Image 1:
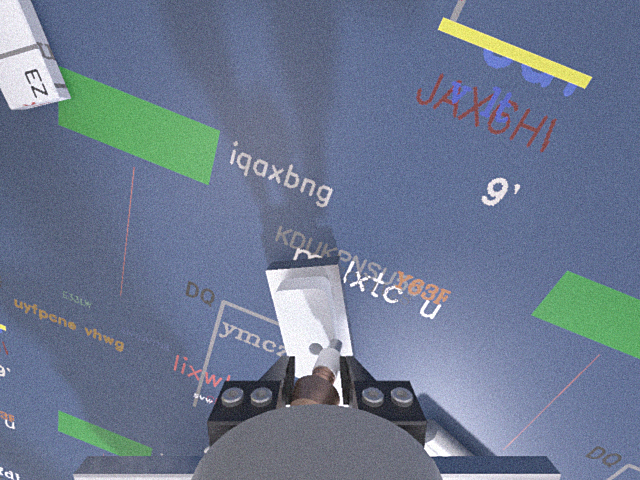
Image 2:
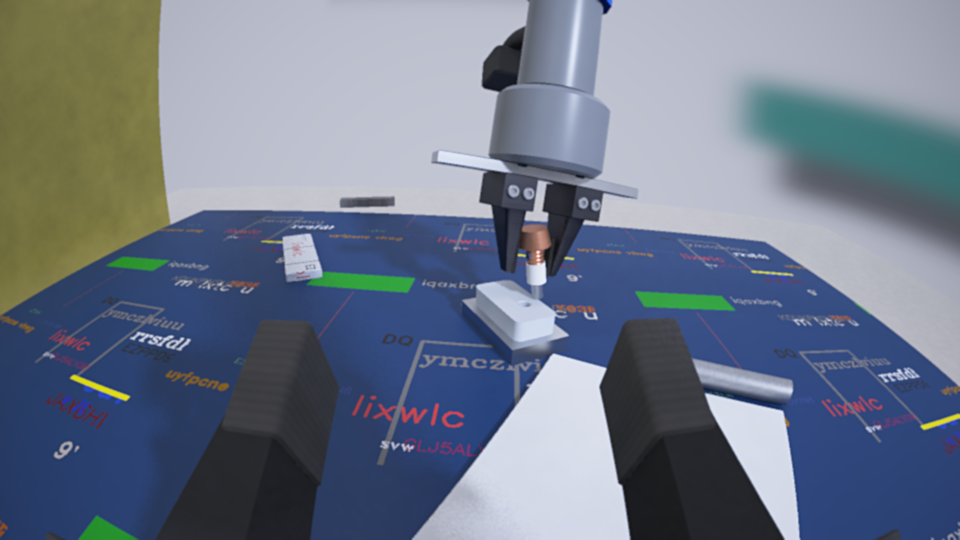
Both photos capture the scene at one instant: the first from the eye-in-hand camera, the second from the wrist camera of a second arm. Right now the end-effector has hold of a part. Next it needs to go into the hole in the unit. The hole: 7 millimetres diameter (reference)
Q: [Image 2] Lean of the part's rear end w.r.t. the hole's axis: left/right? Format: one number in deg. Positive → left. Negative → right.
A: 8
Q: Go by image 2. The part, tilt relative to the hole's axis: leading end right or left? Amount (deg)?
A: 8 deg right
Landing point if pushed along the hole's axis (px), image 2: [537, 298]
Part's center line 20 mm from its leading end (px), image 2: [535, 263]
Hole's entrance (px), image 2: [524, 304]
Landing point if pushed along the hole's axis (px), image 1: [336, 342]
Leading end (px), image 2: [537, 297]
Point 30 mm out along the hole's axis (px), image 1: [303, 402]
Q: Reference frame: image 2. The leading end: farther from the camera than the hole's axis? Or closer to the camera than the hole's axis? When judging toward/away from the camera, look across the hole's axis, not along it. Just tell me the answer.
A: Farther
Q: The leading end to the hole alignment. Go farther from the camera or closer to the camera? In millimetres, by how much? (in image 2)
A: 8.7 mm closer
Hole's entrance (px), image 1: [315, 349]
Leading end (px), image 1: [336, 343]
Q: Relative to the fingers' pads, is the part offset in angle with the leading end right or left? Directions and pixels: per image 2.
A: Right
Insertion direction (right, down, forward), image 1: [0.16, -0.38, 0.91]
